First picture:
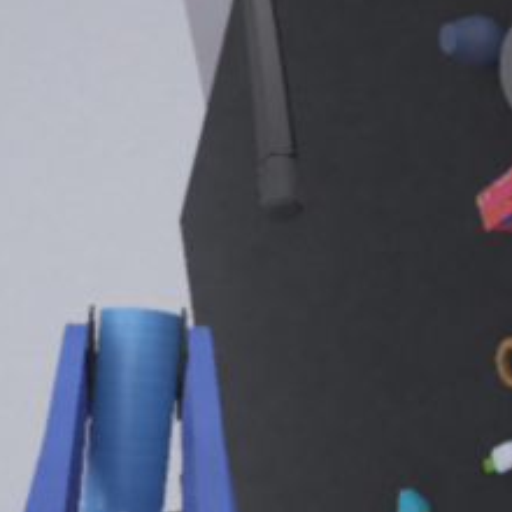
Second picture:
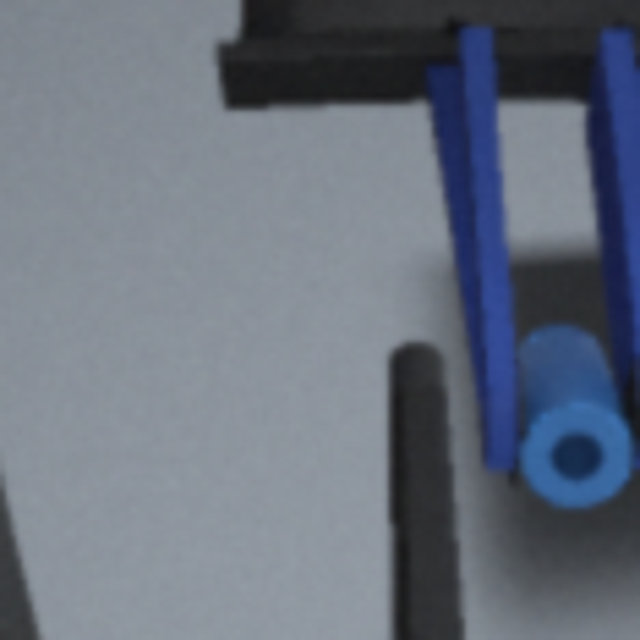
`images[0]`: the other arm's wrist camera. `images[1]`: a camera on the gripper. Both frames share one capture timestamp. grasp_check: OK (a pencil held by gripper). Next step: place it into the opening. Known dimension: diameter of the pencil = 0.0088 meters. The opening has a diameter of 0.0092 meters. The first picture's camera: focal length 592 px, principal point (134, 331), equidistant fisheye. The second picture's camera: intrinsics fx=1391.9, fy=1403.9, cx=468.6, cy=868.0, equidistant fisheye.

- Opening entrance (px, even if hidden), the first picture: (141, 312)
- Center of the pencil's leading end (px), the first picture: (283, 213)
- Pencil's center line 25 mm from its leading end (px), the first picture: (274, 120)
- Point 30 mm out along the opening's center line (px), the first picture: (153, 190)
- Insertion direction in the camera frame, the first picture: [-0.10, 0.99, -0.08]
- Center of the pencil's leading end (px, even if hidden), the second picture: (416, 361)
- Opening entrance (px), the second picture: (577, 456)
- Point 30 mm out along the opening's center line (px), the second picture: (592, 528)
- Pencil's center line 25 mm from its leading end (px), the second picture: (420, 460)
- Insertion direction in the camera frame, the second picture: [-0.01, -0.62, 0.79]
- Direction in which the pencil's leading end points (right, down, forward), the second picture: [-0.05, -0.81, 0.59]
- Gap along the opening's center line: 20.4 mm
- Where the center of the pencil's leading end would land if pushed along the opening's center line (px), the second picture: (419, 324)
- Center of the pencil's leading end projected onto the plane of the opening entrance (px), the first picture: (277, 312)

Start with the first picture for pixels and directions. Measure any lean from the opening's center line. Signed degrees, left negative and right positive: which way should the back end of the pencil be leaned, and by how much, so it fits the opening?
+4°

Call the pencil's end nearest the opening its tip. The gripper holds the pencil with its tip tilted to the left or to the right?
The tip is tilted to the right.

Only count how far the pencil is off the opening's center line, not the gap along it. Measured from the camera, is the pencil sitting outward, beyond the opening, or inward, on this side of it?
Inward

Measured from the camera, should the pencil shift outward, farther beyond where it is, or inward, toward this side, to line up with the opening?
Outward

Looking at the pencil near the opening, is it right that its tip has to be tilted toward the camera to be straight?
No

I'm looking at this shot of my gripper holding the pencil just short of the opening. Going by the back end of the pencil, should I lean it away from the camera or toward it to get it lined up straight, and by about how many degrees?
Toward the camera, 15°

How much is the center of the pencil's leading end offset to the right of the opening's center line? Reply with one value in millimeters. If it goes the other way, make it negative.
29.0

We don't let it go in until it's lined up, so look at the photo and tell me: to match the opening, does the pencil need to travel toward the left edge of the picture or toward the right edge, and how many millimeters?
Toward the left edge, 29.0 mm

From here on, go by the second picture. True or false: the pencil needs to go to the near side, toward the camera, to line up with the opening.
False

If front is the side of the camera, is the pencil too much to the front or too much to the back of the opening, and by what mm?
Too much to the front, 25.9 mm.

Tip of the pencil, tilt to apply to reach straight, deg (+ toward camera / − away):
-16°
